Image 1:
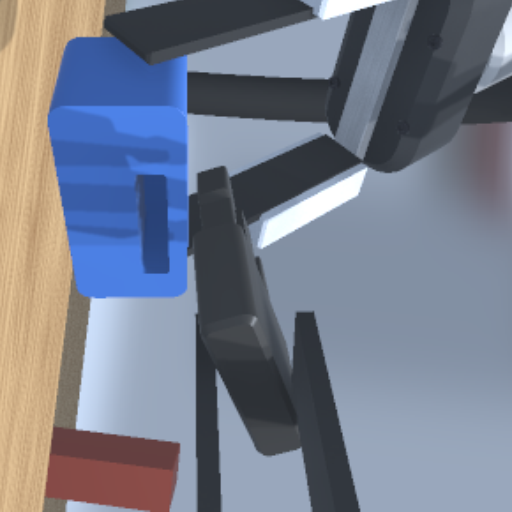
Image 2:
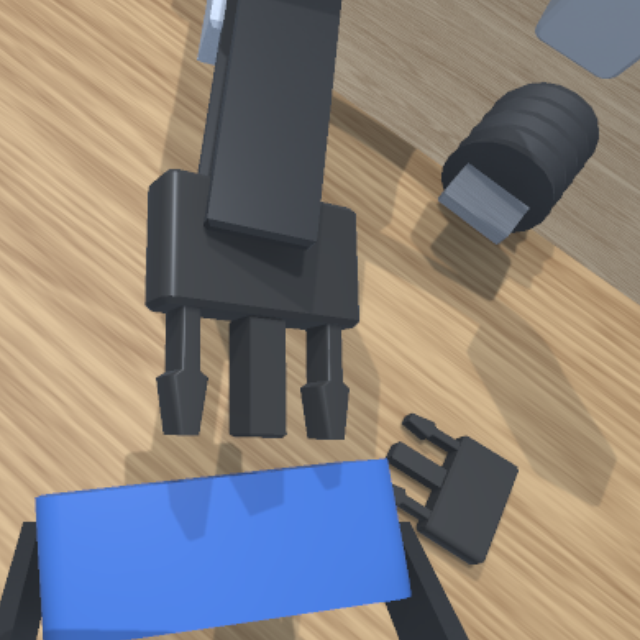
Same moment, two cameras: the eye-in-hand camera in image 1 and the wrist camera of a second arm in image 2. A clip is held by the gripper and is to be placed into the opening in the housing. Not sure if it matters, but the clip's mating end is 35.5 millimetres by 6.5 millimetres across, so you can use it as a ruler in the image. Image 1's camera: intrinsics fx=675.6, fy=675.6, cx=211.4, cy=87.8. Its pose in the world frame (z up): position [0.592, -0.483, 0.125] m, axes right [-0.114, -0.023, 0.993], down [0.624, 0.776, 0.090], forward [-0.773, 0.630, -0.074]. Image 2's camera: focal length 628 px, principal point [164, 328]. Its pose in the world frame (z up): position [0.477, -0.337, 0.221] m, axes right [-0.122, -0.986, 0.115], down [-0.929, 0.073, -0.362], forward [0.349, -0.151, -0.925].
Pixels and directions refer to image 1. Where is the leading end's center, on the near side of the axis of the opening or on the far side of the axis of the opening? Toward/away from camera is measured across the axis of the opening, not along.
near side

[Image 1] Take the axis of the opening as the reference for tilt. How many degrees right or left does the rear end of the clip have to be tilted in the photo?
3.4° left.

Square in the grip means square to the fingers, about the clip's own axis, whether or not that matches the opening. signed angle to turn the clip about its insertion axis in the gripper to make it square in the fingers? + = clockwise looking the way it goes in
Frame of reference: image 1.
+17.0°

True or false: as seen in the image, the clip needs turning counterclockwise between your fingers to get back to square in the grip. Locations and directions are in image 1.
False

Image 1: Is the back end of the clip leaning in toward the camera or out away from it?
toward

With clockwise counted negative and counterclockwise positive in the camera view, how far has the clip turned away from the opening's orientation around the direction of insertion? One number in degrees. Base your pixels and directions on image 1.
+17.6°

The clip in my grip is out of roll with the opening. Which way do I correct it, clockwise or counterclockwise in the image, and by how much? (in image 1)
Clockwise, by 17.6°.

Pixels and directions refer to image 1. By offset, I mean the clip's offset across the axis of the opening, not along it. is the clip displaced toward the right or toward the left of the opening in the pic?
toward the right
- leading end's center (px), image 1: [231, 222]
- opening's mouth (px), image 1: [153, 227]
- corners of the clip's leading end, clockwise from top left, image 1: [195, 173], [225, 164], [263, 265], [236, 273]
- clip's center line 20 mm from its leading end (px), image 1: [242, 293]
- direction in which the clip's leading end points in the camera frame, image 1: [-0.08, -0.53, 0.84]
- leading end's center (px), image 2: [257, 437]
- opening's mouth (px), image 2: [189, 480]
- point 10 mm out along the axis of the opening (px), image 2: [183, 426]
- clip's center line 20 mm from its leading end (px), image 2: [257, 318]
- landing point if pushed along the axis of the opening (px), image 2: [262, 474]
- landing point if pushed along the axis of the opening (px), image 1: [230, 201]
